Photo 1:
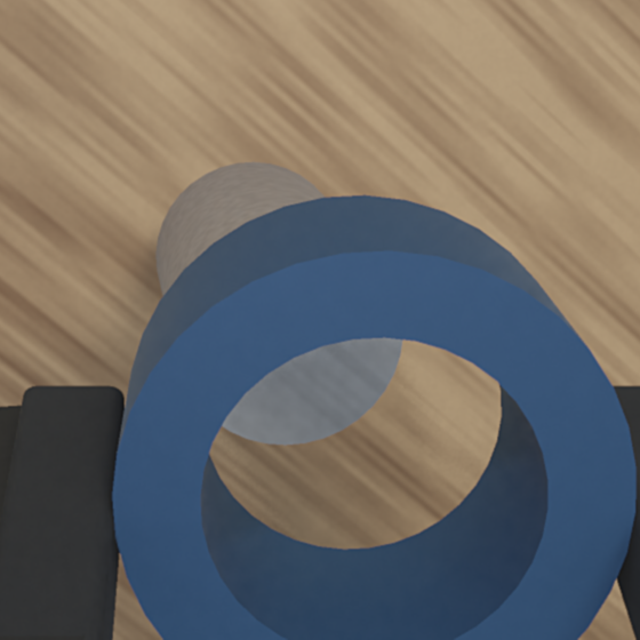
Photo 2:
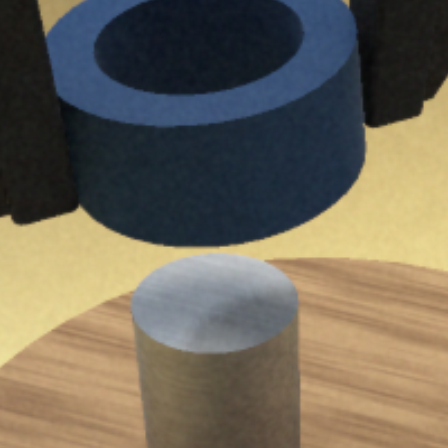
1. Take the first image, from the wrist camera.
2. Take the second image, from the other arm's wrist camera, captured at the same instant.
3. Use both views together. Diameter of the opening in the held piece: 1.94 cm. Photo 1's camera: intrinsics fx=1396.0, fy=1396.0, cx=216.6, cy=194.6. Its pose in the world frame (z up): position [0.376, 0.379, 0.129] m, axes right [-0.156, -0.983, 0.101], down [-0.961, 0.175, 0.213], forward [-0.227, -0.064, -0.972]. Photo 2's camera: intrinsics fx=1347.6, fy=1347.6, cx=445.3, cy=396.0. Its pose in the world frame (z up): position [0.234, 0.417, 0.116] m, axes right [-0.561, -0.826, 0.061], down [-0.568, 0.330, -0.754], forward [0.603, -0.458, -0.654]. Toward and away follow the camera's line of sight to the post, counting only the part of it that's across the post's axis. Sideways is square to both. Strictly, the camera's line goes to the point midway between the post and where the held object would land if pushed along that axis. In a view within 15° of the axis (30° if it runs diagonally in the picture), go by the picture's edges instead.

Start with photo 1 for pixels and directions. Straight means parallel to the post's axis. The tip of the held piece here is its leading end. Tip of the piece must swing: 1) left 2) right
1
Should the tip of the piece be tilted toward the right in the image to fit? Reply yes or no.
no
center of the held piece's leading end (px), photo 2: x=219, y=159
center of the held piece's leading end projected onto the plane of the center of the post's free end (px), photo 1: x=308, y=331
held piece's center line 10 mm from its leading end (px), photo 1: x=368, y=478
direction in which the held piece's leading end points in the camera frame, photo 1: [0.00, -0.23, 0.97]
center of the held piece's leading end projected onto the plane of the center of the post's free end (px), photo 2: x=227, y=296
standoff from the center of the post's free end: 17.0 mm
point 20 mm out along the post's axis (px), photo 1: x=338, y=435
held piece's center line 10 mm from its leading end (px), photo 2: x=204, y=70
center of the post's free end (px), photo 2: x=215, y=300
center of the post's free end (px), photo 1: x=290, y=336
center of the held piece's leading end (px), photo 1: x=351, y=412
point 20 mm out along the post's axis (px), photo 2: x=205, y=136
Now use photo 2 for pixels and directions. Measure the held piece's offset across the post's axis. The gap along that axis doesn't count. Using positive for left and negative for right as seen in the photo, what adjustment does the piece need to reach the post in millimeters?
+1.3 mm
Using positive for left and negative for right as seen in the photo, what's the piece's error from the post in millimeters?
-1.3 mm
